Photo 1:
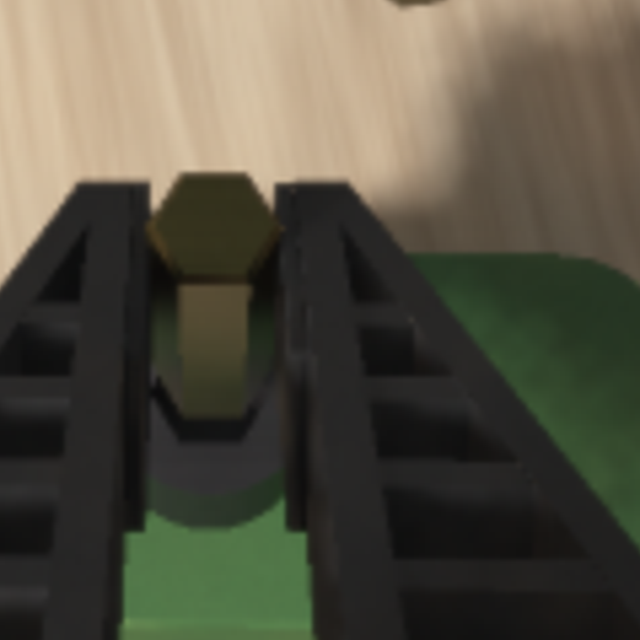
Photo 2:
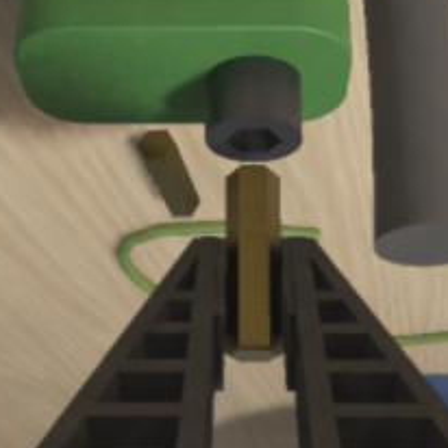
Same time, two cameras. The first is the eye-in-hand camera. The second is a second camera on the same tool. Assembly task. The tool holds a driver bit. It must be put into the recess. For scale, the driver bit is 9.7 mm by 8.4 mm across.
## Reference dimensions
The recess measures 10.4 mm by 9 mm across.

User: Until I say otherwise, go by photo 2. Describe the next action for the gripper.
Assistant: It's lined up and straight, so guide it straight in.
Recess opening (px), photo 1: (209, 392)
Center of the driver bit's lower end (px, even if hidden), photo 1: (212, 369)
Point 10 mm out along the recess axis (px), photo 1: (210, 356)
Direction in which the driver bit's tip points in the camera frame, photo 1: [0.03, 0.42, 0.91]
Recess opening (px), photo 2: (253, 140)
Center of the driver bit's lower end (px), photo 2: (252, 173)
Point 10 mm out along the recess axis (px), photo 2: (253, 190)
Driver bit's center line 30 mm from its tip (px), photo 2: (254, 335)
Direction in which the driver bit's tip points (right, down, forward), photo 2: [0.01, -0.90, 0.44]
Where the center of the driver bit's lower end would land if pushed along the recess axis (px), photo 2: (252, 140)
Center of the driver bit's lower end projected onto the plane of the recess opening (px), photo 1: (212, 392)
